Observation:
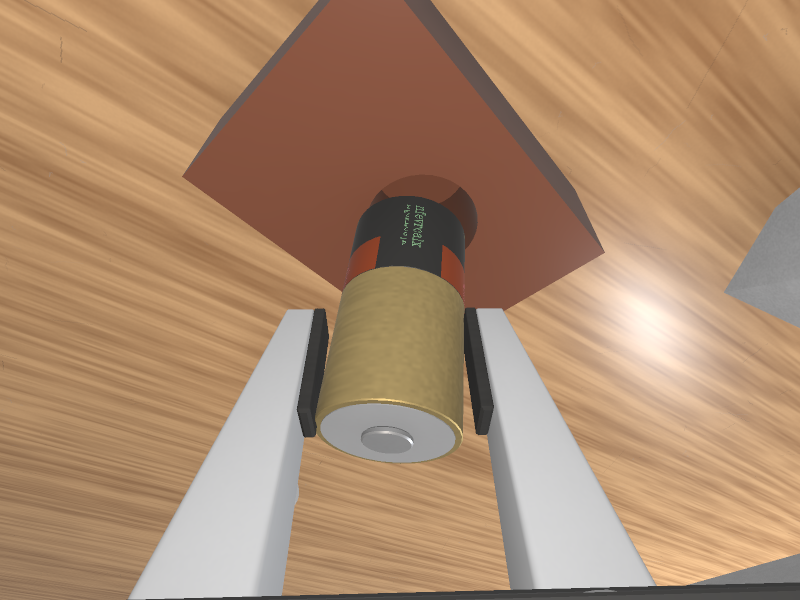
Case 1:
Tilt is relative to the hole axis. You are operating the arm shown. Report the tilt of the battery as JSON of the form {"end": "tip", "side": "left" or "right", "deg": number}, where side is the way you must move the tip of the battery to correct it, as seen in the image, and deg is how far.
{"end": "tip", "side": "left", "deg": 5}
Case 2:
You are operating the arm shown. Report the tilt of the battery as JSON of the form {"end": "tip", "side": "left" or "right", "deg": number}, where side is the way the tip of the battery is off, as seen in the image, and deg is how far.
{"end": "tip", "side": "right", "deg": 5}
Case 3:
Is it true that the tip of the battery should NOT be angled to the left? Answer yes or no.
no
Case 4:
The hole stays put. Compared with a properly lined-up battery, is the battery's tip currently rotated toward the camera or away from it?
The tip is rotated 6° toward the camera.
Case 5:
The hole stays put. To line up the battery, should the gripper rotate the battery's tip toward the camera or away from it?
Rotate the tip 6° away from the camera.
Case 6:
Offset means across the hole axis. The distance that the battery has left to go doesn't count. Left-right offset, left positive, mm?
3 mm
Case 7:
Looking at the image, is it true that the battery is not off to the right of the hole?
Yes
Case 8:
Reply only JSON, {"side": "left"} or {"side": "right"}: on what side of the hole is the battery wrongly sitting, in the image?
{"side": "left"}
